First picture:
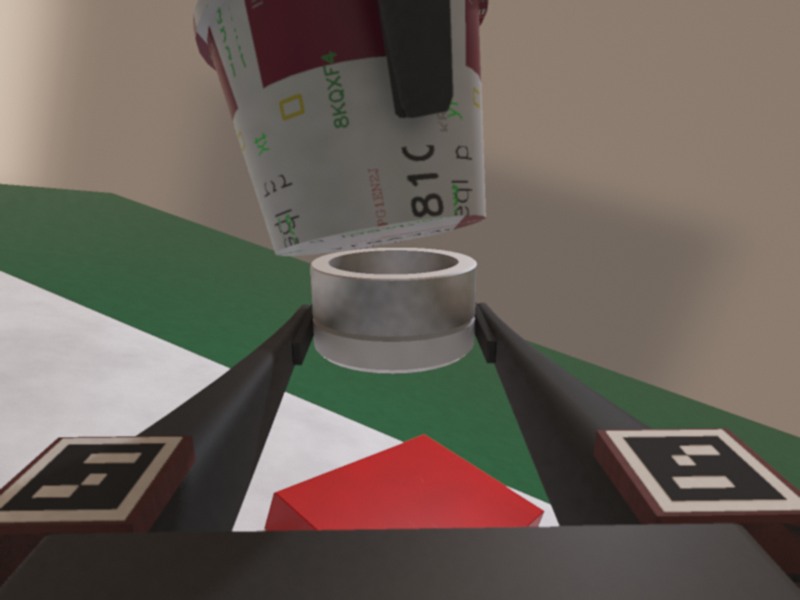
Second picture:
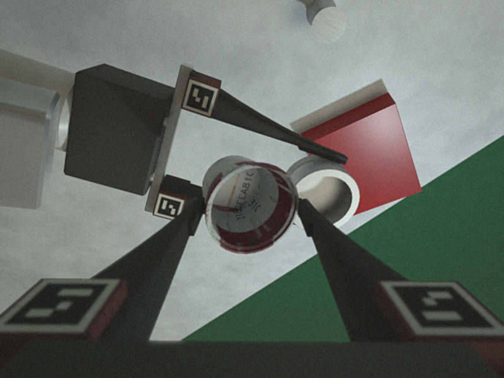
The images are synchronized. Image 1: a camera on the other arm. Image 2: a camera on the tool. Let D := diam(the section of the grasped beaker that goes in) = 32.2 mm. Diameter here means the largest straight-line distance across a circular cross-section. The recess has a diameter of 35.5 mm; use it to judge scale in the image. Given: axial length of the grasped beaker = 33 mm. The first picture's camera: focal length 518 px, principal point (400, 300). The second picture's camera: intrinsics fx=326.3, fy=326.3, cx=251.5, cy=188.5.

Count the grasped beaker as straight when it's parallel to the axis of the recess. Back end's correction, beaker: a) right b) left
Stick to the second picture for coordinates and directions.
b
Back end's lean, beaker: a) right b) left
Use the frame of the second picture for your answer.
a
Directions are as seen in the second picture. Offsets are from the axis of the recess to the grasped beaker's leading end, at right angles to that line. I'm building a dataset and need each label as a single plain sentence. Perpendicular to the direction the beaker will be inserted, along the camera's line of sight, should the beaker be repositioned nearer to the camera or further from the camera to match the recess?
It should be repositioned further from the camera.
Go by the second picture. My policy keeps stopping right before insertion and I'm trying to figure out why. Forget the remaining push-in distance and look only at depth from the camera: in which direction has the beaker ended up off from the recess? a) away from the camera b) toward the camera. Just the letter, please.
b
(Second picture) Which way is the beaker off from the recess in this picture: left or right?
left
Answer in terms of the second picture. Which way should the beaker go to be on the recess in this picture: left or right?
right
